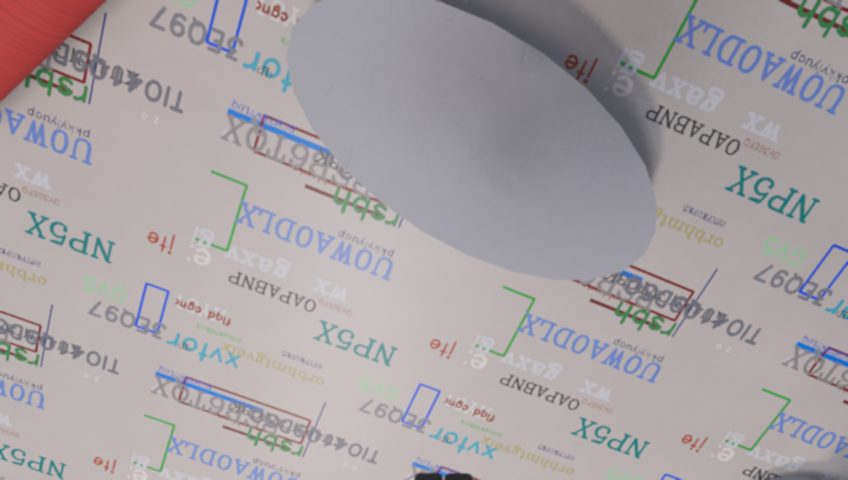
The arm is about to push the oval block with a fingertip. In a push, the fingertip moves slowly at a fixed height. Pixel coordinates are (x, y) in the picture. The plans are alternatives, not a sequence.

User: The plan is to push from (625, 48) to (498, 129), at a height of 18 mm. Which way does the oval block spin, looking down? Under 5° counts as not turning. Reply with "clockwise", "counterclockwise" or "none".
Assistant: none

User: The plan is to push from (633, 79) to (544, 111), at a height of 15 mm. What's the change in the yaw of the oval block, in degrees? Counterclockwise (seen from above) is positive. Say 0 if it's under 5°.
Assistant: 0

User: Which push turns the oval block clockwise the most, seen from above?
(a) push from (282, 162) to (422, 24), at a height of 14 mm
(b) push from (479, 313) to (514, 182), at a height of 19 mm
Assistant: (a)
